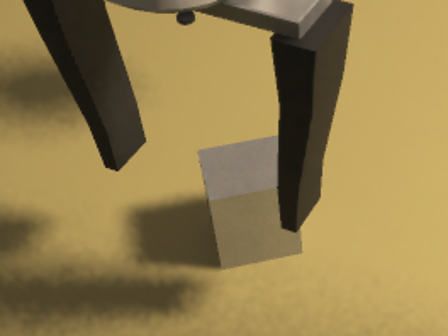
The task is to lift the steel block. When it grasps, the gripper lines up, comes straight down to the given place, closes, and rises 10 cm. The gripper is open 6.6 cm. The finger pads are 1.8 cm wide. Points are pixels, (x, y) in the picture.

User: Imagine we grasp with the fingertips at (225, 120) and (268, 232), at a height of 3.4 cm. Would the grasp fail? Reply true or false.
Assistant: false
